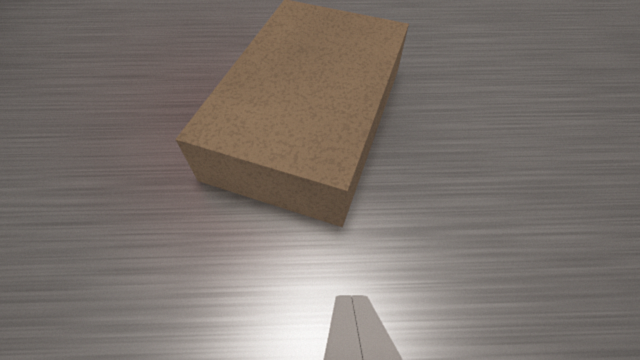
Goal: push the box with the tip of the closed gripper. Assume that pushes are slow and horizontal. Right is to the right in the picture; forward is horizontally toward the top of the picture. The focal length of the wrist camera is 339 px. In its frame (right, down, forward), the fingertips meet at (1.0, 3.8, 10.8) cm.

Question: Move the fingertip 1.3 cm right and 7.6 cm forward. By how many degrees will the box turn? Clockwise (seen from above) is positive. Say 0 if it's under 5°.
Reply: 0

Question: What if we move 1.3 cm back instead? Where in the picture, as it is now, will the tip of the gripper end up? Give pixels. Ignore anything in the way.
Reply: (353, 344)
